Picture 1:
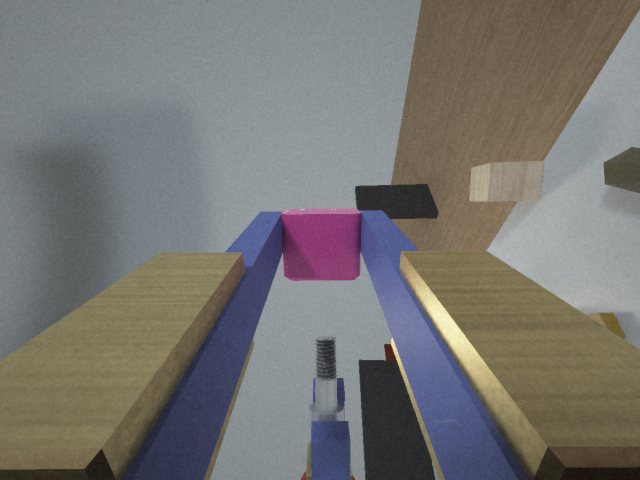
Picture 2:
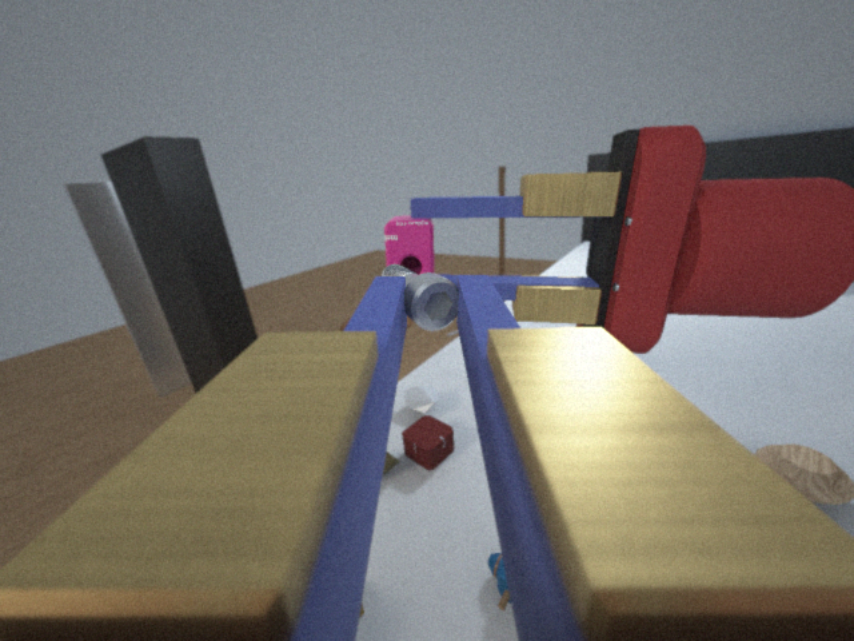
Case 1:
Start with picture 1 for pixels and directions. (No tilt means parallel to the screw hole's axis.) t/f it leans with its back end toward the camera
true
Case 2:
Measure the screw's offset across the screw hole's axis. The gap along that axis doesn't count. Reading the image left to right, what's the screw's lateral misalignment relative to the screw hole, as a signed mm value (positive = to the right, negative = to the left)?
-5.3 mm
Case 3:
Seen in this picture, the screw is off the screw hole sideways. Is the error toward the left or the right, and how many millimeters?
Toward the left, 5.3 mm
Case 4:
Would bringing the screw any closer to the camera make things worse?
No
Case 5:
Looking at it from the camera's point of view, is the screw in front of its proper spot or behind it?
behind
